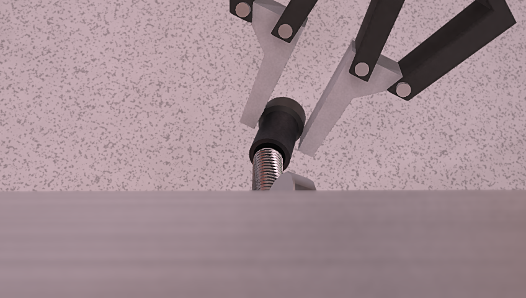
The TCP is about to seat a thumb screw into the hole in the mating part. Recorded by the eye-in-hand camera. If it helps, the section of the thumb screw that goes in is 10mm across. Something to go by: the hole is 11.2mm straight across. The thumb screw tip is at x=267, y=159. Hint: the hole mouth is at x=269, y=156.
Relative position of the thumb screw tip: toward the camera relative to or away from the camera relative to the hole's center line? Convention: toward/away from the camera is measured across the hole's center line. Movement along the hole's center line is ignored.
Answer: toward

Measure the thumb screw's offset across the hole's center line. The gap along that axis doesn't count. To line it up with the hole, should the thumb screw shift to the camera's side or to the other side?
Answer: the other side

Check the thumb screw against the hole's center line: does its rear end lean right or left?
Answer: right

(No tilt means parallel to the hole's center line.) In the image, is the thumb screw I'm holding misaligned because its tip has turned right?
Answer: No

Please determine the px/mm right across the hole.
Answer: 2.9

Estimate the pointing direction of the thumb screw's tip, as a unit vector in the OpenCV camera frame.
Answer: [0.00, -0.51, 0.86]

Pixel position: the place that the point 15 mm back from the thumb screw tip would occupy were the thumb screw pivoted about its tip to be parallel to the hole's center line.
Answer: x=258, y=185
